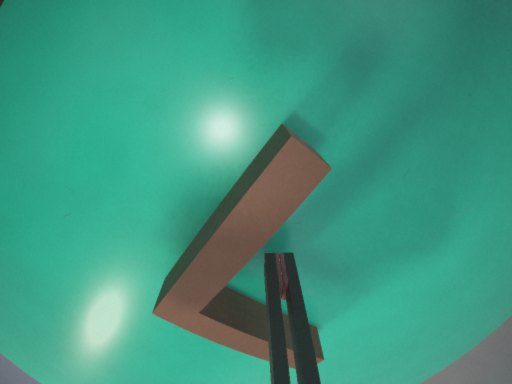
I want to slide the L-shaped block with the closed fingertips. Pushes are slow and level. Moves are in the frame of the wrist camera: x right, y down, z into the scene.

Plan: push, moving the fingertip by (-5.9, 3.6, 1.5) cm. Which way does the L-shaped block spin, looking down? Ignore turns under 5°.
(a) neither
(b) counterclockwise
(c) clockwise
a

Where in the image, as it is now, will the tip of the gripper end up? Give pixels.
(177, 309)

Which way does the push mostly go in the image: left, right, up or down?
left

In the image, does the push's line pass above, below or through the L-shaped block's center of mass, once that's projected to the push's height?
Through it
